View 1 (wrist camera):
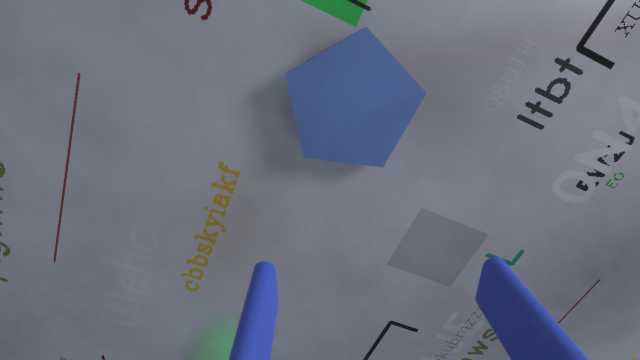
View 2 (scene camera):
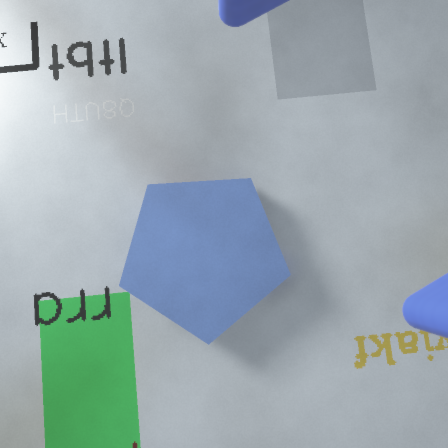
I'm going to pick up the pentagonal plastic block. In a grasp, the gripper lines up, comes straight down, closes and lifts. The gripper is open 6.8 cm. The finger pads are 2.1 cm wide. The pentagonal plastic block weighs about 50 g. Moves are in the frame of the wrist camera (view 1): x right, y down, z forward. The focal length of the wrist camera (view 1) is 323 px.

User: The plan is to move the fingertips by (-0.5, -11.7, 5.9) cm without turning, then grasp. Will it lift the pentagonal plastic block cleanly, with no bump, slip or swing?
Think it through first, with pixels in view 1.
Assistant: Open fingertips: (282, 23) and (412, 21)
Their height above the table: 0.8 cm
Way in: clear.
The fingers overlap it by 0.6 cm from their tips.
They only catch its edge, so the first finger pushes it aside.
Answer: No
